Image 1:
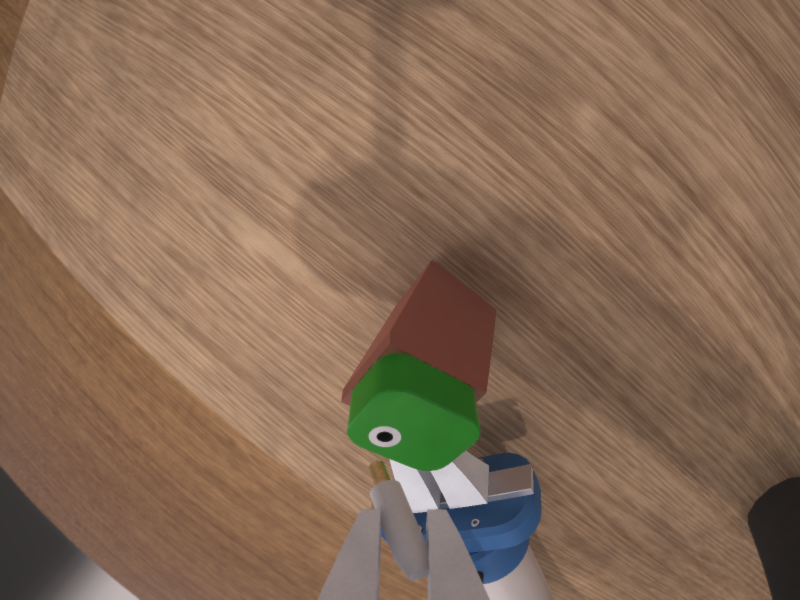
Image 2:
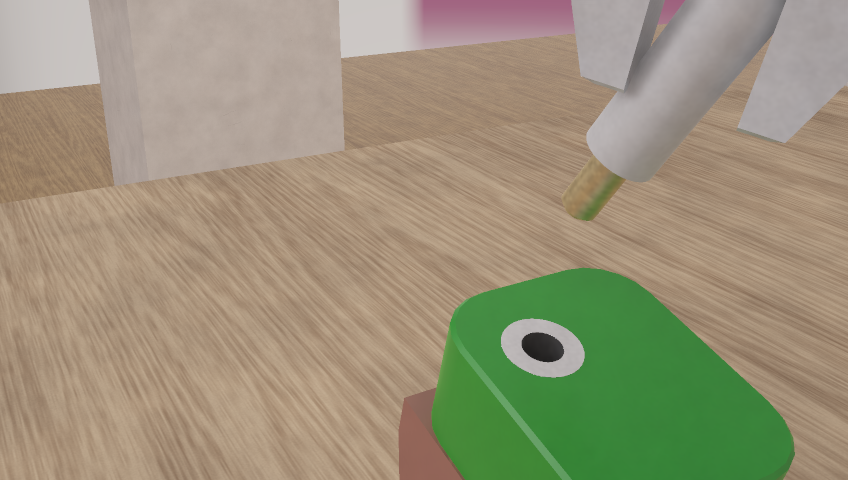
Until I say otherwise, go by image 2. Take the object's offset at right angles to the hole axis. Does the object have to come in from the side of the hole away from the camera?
Yes
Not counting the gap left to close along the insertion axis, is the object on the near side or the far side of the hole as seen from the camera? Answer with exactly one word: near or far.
far
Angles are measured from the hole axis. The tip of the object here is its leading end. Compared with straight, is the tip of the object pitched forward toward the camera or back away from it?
The tip is pitched back away from the camera.
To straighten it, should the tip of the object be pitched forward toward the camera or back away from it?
The tip should be pitched forward toward the camera.
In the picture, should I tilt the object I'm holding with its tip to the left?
No
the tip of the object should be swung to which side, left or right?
right
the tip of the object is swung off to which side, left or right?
left
